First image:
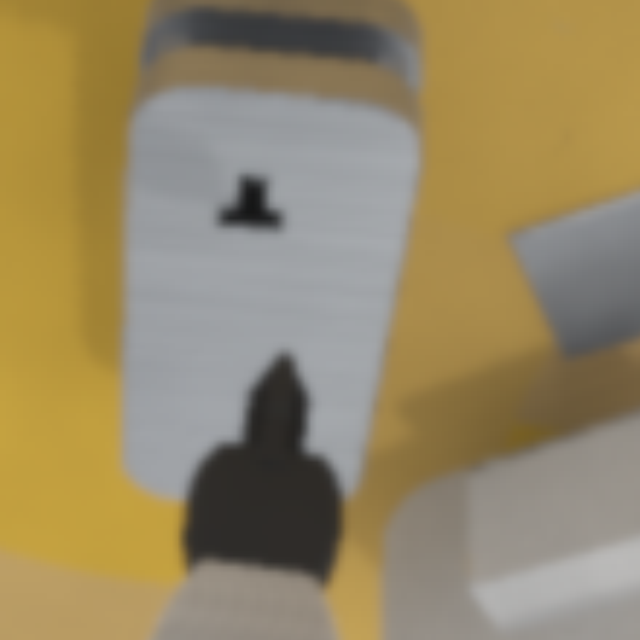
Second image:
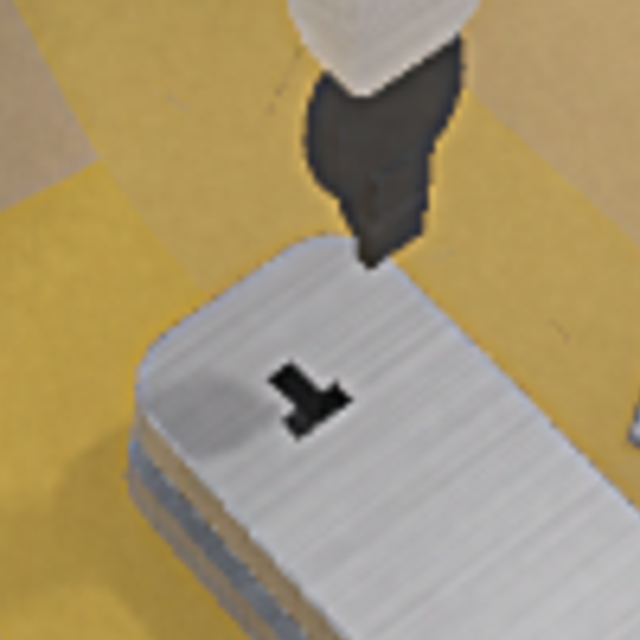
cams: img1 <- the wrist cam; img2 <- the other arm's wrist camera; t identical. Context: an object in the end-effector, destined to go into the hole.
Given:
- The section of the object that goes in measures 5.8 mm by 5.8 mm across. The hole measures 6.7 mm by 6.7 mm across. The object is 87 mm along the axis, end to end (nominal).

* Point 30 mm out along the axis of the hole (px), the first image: (233, 424)
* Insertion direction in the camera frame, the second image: [0.02, 0.46, 0.89]
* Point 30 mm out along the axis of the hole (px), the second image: (344, 222)
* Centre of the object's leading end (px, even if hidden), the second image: (371, 250)
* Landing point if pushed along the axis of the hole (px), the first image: (293, 208)
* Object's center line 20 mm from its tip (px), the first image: (263, 517)
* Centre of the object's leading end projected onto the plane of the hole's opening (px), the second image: (339, 371)
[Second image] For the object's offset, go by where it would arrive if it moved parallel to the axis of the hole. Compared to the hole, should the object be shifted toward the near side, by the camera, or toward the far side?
Toward the near side, 3 mm.
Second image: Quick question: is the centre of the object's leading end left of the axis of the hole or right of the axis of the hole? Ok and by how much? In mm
3 mm right
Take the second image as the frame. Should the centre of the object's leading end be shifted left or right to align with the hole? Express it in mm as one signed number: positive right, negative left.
-3
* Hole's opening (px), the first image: (251, 202)
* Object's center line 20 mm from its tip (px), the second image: (383, 109)
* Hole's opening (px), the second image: (302, 394)
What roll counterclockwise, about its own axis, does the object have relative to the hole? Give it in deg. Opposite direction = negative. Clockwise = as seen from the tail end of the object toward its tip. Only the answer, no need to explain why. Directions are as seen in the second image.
-1
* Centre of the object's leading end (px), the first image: (283, 363)
